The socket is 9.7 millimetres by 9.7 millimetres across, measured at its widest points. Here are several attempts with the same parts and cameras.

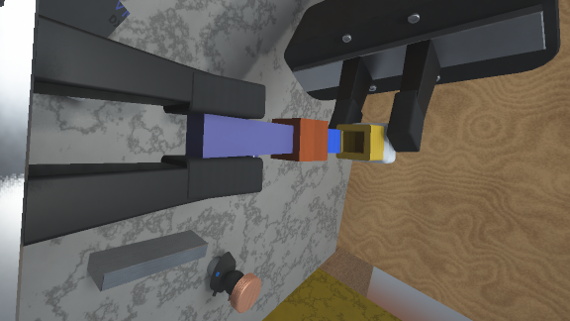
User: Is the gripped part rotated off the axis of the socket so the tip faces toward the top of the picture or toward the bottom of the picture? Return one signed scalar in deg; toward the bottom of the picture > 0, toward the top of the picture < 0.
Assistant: 0

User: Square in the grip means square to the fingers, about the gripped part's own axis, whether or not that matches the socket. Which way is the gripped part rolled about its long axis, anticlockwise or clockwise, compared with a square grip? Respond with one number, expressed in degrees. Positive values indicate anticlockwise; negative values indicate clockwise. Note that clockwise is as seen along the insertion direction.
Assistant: 0

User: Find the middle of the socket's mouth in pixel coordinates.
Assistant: (352, 141)

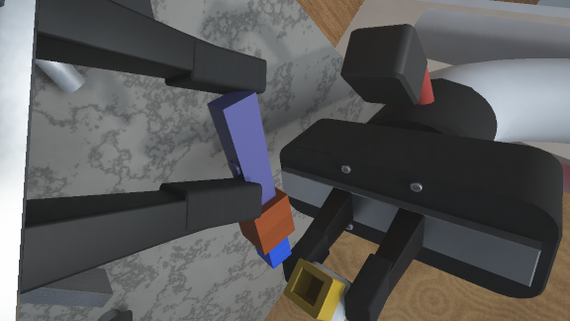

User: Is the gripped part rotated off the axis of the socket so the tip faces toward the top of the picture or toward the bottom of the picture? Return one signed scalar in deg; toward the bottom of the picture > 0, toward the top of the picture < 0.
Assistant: +30

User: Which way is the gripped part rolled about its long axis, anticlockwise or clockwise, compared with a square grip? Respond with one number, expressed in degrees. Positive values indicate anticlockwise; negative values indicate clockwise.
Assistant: -28

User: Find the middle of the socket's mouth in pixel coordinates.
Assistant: (307, 286)

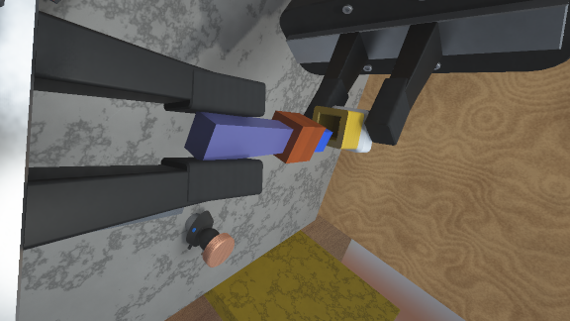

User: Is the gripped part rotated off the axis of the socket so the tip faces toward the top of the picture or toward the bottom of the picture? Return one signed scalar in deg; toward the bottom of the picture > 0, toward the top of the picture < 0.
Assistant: -1

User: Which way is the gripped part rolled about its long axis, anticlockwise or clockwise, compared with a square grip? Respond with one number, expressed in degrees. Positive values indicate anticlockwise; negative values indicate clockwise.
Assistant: -27

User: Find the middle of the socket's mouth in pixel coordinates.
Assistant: (327, 126)

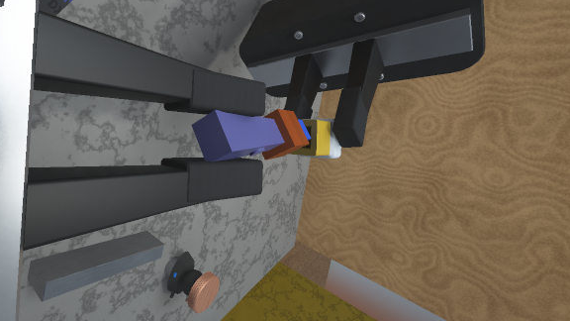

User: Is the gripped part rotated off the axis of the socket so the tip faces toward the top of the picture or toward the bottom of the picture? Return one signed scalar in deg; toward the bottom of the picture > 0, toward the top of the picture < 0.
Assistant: -2

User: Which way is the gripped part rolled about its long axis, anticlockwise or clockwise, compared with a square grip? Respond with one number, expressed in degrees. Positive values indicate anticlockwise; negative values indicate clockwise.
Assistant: +27

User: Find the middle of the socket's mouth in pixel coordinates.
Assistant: (300, 137)

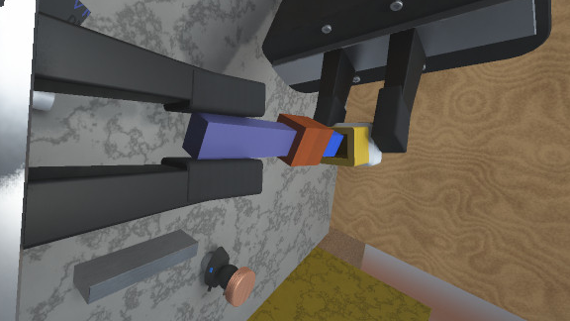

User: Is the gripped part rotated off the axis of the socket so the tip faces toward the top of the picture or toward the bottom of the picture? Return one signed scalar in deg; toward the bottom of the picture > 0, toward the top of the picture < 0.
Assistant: +5

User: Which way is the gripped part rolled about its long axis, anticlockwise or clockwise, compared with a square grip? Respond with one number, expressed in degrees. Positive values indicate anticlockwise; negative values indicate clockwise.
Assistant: -24

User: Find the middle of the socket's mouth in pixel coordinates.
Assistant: (335, 146)

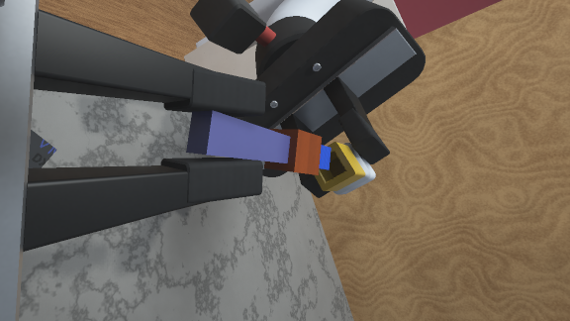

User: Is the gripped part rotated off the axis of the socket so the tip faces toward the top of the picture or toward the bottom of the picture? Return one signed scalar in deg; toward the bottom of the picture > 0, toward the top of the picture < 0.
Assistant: +1

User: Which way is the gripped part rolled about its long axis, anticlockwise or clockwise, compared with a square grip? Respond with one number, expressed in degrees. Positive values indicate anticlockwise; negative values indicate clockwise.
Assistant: 0

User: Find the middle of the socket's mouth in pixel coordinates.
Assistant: (329, 166)
